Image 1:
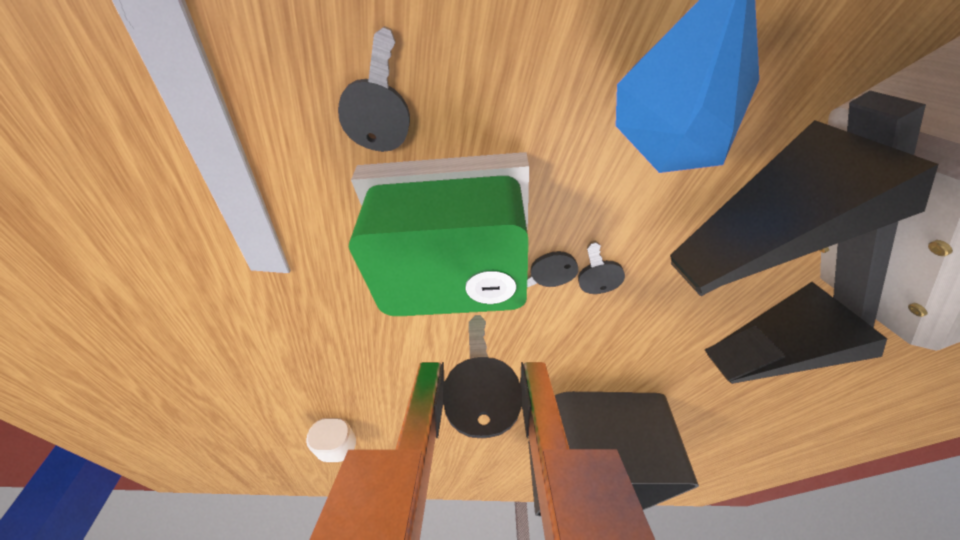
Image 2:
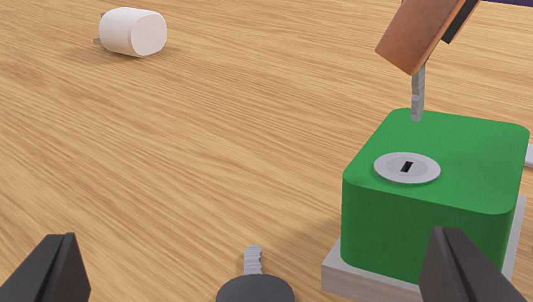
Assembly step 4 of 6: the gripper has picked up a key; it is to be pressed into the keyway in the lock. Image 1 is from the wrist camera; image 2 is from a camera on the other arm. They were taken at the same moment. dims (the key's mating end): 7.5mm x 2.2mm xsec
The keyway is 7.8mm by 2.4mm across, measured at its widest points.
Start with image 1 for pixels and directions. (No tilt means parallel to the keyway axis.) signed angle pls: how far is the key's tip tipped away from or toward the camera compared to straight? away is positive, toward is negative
-2.8°
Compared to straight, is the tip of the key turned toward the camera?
Yes
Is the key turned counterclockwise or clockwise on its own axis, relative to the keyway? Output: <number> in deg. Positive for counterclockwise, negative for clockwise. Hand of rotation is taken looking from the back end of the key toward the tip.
-4.4
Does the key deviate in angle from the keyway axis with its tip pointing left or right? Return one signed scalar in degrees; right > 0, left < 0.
-2.6
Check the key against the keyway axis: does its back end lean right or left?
right
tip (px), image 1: [477, 316]
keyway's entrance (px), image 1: [490, 288]
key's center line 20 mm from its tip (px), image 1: [480, 363]
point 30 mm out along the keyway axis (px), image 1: [493, 351]
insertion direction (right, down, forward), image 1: [-0.01, -0.74, 0.67]
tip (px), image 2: [416, 119]
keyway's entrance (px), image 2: [406, 166]
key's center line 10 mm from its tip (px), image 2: [417, 90]
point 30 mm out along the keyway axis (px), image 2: [414, 78]
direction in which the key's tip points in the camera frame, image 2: [0.10, 0.88, 0.46]
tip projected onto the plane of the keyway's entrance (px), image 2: [412, 159]
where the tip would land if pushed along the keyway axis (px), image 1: [477, 288]
